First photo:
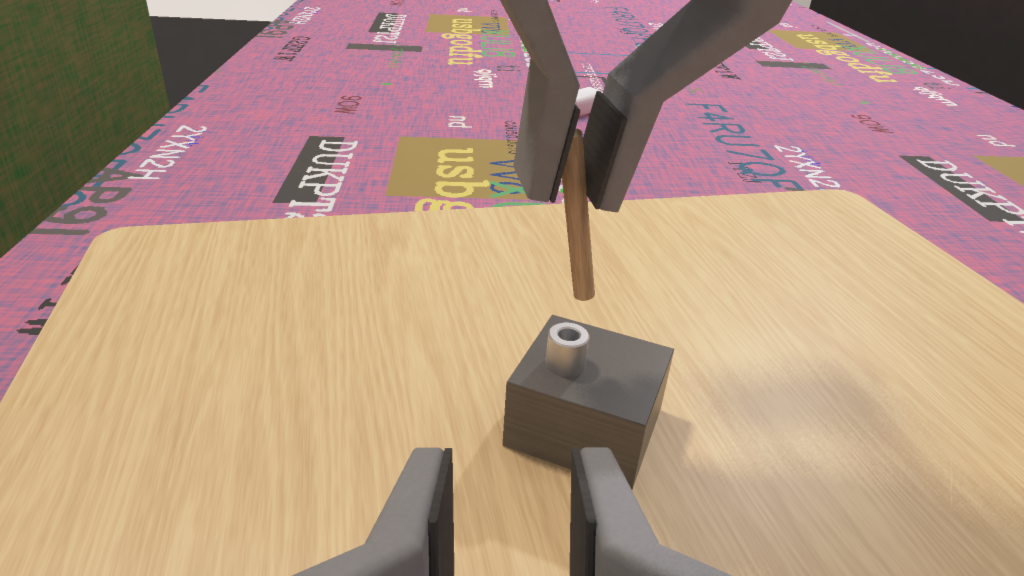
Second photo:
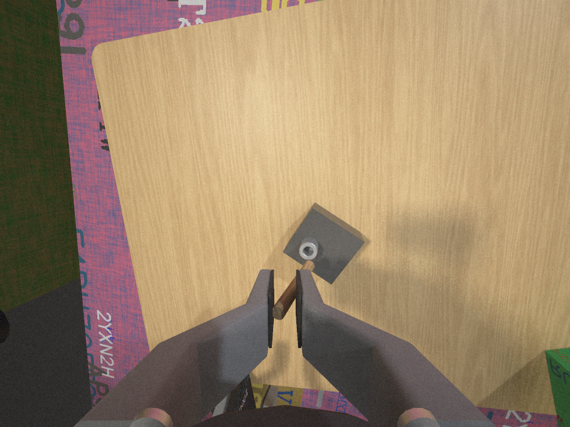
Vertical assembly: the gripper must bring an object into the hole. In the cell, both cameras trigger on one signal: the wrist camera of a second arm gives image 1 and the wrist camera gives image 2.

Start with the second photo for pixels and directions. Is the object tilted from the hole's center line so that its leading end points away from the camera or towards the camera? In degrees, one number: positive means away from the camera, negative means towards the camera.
-3

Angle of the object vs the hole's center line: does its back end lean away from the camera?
Yes

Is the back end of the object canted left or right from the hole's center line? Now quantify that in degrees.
Left, 11°

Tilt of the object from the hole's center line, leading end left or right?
Right

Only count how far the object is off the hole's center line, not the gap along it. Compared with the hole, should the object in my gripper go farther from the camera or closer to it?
It should go closer to the camera.
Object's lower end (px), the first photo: (584, 294)
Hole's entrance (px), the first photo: (569, 333)
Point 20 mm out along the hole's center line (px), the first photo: (576, 269)
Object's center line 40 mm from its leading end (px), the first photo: (571, 149)
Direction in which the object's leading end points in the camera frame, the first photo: [0.13, 0.80, 0.58]
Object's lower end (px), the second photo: (309, 265)
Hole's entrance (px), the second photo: (308, 251)
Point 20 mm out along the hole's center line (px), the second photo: (304, 265)
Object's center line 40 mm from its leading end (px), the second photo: (281, 307)
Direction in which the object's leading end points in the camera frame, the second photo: [0.36, -0.21, 0.91]
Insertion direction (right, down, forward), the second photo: [0.18, -0.20, 0.96]
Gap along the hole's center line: 14.1 mm
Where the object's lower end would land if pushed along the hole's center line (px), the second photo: (311, 255)
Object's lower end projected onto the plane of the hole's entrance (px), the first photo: (578, 338)

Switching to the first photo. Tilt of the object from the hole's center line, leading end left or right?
Right

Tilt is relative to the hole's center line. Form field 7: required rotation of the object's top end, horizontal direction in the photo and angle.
Right, 10°

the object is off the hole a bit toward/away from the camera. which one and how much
toward, 1.7 mm

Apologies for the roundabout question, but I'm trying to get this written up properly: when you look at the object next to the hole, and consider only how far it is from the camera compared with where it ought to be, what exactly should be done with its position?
Move it farther from the camera
